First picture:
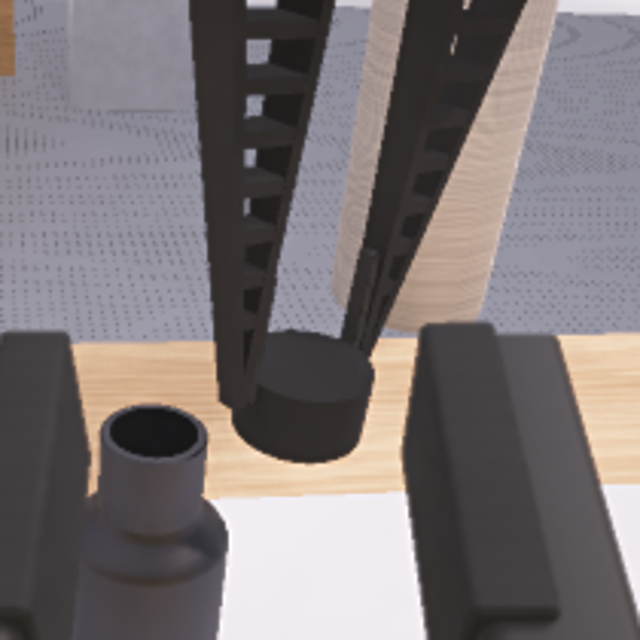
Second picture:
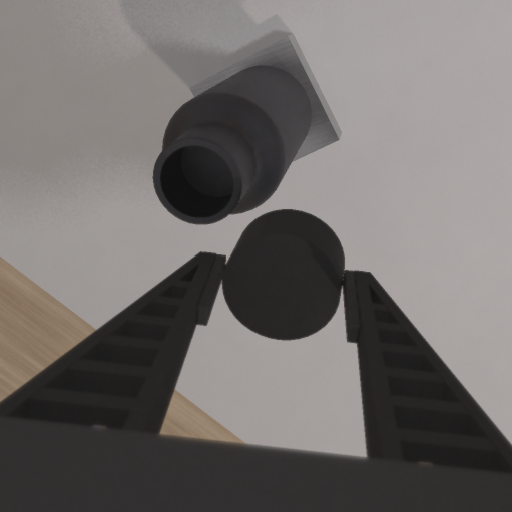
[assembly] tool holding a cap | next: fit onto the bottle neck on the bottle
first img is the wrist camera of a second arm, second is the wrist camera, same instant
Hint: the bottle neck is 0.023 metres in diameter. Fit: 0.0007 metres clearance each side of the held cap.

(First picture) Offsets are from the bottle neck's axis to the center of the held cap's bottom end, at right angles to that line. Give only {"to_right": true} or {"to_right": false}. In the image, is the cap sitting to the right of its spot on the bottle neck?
{"to_right": true}
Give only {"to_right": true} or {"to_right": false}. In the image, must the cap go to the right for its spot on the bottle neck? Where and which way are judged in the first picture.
{"to_right": false}
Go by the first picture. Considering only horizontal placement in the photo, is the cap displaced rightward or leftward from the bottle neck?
It's displaced rightward.
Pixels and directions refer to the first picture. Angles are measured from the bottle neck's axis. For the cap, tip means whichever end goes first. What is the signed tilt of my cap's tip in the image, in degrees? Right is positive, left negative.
-2°
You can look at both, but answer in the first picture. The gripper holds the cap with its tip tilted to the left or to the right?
The tip is tilted to the left.
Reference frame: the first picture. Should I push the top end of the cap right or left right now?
Left
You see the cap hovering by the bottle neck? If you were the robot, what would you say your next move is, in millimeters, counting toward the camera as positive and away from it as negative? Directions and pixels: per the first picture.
+7 mm
